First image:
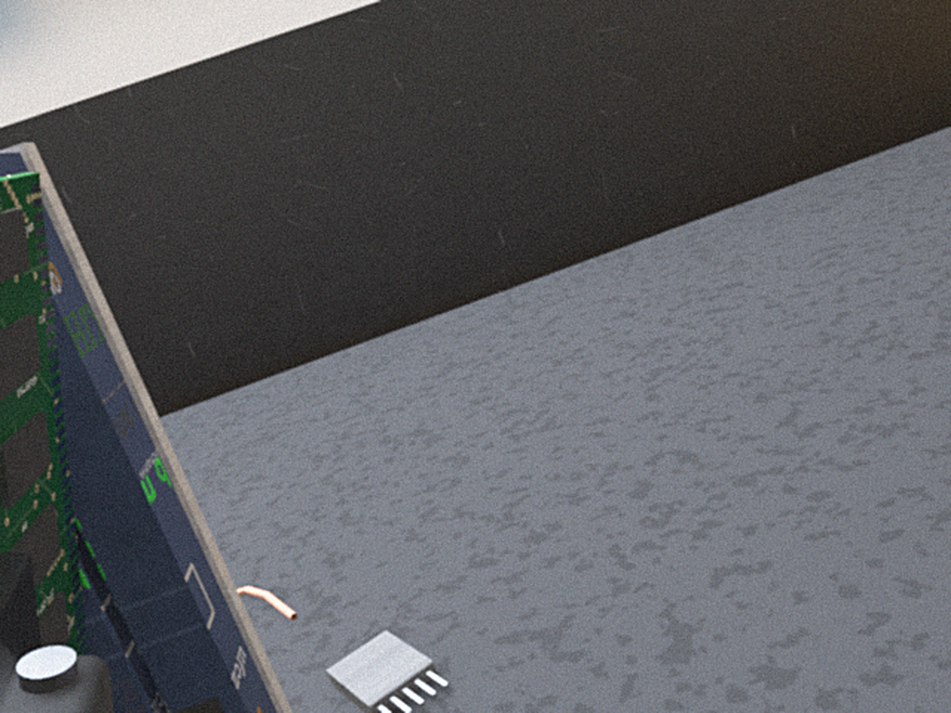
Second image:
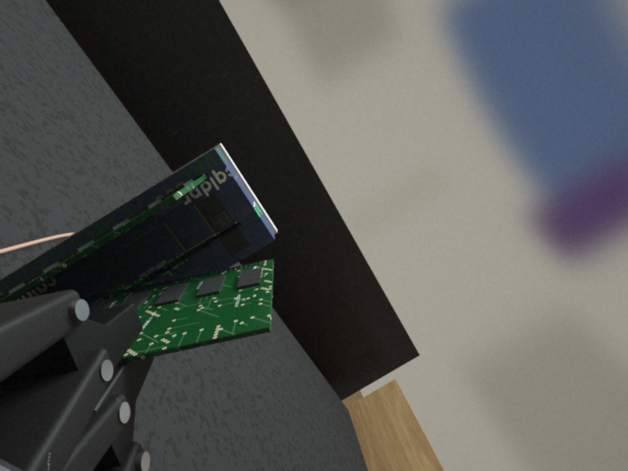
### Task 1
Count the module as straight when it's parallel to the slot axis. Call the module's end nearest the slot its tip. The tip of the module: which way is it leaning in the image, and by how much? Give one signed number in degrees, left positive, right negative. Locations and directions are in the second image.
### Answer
-2°
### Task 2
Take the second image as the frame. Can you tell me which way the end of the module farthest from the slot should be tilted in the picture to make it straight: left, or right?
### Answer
Right
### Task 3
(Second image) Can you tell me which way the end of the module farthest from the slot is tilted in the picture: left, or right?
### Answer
Left
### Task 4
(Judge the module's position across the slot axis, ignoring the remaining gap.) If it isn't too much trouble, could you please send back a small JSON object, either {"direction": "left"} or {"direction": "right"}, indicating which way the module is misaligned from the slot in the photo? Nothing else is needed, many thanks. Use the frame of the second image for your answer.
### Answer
{"direction": "right"}
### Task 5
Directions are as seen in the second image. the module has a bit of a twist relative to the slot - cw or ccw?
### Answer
cw
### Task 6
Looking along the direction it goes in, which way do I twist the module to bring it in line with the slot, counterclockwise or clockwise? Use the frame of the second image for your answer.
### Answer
Twist it 20° counterclockwise.
